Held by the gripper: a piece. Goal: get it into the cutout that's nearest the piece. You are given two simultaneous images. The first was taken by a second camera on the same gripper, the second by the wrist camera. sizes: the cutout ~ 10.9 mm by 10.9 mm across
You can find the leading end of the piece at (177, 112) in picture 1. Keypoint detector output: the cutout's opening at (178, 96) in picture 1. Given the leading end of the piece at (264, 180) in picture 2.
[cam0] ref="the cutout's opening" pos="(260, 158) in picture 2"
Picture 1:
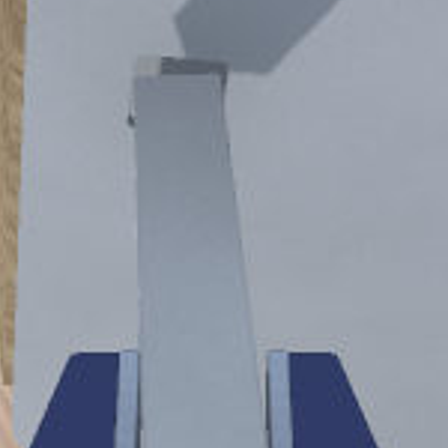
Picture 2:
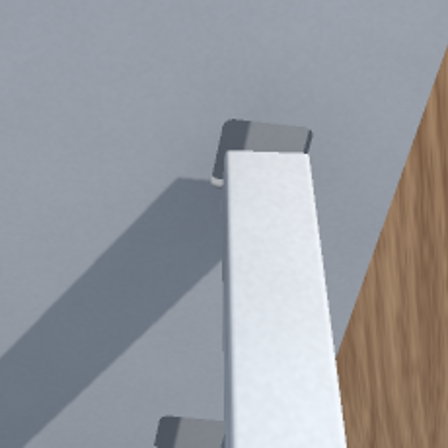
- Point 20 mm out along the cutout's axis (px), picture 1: (177, 219)
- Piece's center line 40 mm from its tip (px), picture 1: (195, 358)
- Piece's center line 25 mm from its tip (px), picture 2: (278, 384)
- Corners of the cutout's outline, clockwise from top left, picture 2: (224, 118), (314, 128), (295, 197), (209, 187)
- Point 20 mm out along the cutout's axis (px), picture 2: (281, 288)
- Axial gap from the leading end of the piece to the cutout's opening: 3 mm
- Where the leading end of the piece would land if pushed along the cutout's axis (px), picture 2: (261, 161)
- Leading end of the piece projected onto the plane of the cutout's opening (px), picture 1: (177, 93)
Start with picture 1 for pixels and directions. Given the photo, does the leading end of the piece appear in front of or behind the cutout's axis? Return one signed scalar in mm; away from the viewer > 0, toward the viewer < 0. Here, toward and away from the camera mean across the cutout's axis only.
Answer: 0
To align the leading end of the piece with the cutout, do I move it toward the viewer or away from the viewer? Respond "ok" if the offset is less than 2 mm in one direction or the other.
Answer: ok
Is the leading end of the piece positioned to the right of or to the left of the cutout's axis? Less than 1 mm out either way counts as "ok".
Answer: ok
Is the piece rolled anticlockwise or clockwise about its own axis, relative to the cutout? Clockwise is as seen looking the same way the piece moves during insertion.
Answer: Anticlockwise
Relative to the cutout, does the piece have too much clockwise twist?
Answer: No.
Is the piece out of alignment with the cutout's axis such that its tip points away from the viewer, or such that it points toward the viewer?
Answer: Away
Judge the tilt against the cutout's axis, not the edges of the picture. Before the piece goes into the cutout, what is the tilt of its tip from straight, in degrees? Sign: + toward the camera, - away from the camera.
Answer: -7°
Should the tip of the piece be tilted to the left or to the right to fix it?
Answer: The tip should be tilted to the right.
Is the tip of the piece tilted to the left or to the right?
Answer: The tip is tilted to the left.
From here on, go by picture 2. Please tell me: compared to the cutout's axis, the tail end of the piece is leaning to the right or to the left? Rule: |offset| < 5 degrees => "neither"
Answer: neither
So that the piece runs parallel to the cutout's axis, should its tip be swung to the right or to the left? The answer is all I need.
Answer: Left
